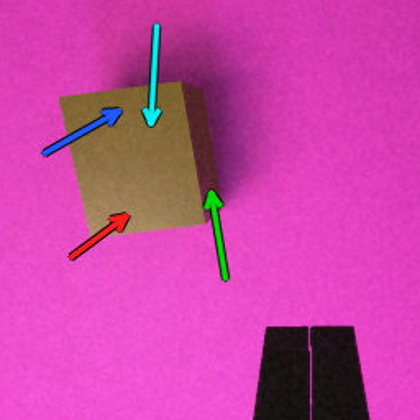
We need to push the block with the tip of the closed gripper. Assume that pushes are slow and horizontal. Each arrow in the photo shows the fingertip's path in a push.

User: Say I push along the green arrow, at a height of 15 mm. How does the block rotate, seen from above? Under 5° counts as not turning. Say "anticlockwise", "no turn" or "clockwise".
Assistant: anticlockwise
